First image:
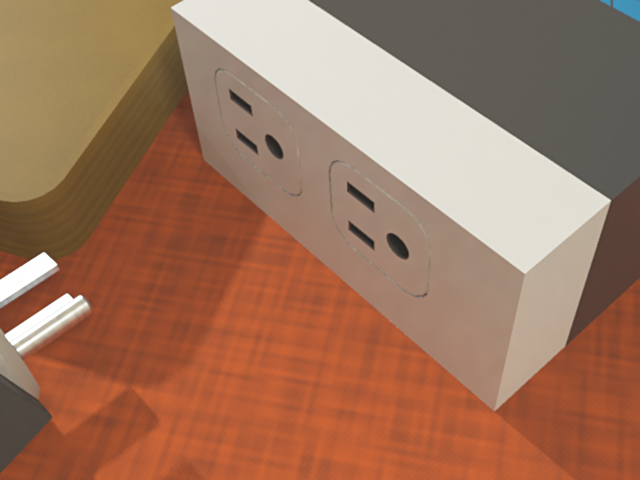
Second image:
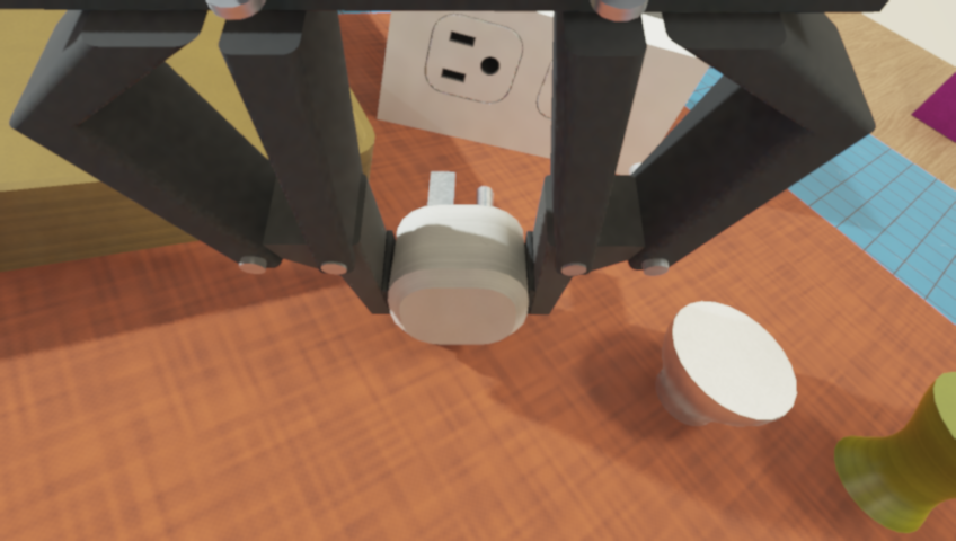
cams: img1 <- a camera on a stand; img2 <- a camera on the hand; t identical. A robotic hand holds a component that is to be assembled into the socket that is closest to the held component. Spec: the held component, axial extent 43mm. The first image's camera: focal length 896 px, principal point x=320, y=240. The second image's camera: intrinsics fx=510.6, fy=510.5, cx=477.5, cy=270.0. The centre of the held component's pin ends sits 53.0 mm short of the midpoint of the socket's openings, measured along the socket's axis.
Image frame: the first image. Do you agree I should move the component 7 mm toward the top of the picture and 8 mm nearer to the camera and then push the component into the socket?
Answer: No. Roll the component 15° clockwise, as seen from its rear end. Then make that move, and slide it straight in.
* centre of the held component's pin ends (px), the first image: x=75, y=291
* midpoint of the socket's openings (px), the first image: x=257, y=133
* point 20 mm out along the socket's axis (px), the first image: x=188, y=178
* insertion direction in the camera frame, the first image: [0.74, -0.55, 0.38]
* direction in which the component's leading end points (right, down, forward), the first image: [0.74, -0.55, 0.38]
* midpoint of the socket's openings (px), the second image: x=472, y=61
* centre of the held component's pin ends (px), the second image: x=463, y=191
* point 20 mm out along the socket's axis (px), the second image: x=472, y=94
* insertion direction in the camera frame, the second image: [0.01, -0.76, 0.65]
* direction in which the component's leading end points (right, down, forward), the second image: [0.01, -0.76, 0.65]
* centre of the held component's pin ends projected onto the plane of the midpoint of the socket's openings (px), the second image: x=467, y=89
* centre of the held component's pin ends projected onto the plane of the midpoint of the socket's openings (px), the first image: x=263, y=165
